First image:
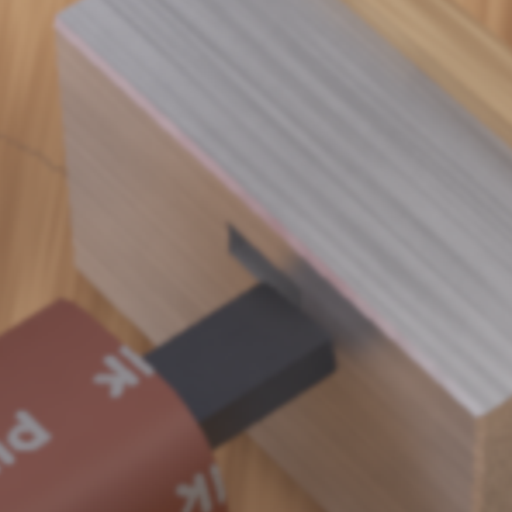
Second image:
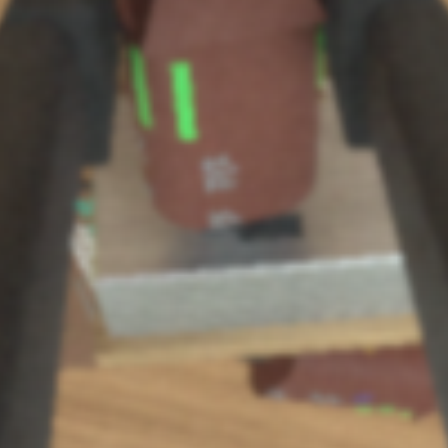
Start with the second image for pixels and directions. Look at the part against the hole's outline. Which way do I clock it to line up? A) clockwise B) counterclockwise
A

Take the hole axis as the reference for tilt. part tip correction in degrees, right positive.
2

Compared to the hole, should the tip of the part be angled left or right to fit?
Right.

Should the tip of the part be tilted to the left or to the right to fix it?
The tip should be tilted to the right.

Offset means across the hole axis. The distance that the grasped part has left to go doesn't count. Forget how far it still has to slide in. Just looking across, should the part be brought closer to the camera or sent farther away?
closer

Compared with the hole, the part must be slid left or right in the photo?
Right
